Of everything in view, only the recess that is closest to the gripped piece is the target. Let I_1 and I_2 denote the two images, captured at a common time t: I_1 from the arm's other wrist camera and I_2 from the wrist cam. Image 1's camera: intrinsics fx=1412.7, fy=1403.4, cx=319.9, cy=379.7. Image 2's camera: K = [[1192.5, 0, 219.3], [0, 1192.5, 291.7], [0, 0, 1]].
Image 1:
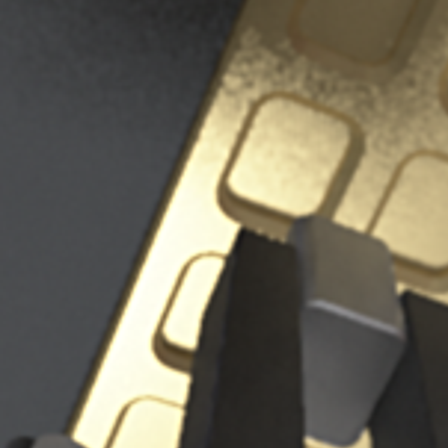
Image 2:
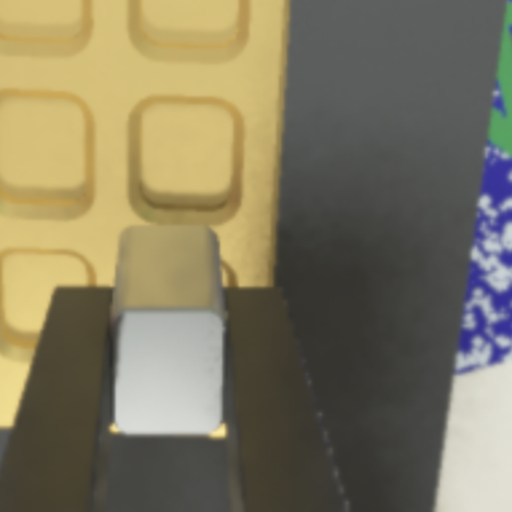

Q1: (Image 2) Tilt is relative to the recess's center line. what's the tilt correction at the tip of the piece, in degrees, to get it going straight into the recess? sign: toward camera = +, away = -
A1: +2°
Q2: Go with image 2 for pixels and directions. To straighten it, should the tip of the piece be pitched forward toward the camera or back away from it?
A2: The tip should be pitched forward toward the camera.
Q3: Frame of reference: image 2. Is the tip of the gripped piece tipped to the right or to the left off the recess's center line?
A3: Left
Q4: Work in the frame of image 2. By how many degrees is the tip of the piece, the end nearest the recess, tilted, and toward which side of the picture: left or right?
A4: 3° to the left
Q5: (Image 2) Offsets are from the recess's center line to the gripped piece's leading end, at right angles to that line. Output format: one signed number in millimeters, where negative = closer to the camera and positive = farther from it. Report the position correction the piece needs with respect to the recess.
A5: -1.3
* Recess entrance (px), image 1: (290, 169)
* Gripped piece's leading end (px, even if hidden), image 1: (321, 281)
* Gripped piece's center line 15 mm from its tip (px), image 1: (326, 339)
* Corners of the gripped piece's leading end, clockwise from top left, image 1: (300, 210), (391, 245), (341, 348), (252, 316)
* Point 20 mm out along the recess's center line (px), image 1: (302, 224)
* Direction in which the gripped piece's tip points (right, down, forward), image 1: [-0.03, -0.49, 0.87]
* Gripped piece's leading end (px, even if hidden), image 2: (168, 282)
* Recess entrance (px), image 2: (185, 162)
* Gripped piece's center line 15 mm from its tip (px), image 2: (168, 336)
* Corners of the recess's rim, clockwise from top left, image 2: (139, 105), (233, 109), (229, 216), (138, 213)
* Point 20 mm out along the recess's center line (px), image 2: (178, 211)
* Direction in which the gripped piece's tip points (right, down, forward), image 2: [-0.04, -0.42, 0.90]
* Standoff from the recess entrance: 40.0 mm
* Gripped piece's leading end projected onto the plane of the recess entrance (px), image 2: (184, 170)
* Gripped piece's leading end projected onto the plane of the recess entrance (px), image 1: (294, 162)
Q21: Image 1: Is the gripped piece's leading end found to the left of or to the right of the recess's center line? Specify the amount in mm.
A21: 0.8 mm right
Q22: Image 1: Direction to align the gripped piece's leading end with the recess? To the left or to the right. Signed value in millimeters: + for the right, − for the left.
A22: -0.8
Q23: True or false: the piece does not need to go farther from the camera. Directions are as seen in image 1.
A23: False
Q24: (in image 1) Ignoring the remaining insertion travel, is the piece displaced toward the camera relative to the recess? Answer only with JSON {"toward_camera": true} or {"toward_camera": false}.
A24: {"toward_camera": true}
